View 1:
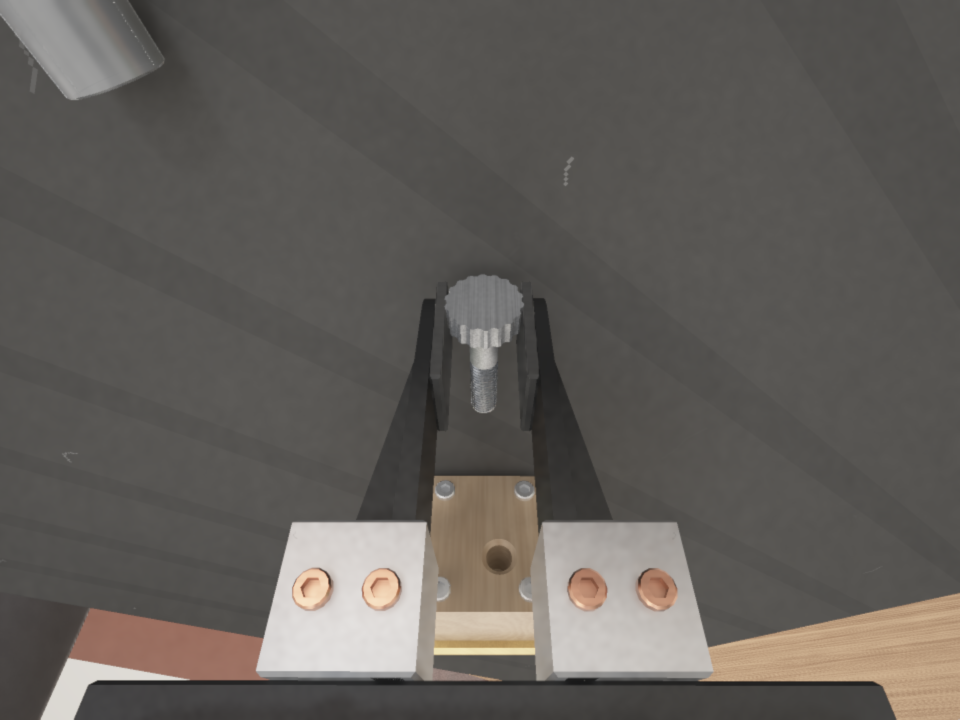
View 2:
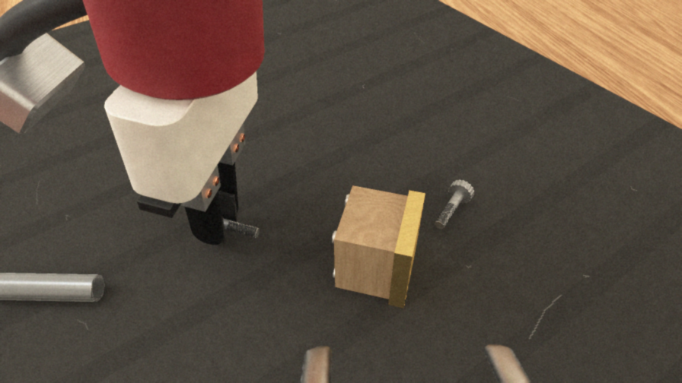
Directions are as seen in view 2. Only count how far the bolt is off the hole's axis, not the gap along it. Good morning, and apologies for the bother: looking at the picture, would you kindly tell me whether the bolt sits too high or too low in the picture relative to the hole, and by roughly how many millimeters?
Too low, by 14 mm
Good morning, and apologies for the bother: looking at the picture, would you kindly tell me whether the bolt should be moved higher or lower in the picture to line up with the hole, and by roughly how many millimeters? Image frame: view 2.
Higher, by 14 mm
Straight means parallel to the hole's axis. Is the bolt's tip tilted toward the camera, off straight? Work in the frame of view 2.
No.
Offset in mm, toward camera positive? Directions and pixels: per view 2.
-11 mm
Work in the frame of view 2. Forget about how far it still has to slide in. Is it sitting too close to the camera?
No
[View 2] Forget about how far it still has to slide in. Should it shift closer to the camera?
Yes
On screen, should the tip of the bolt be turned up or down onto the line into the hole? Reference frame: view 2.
up
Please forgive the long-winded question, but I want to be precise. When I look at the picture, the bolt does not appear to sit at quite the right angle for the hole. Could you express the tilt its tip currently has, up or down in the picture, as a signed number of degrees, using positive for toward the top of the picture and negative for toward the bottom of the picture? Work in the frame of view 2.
-3°
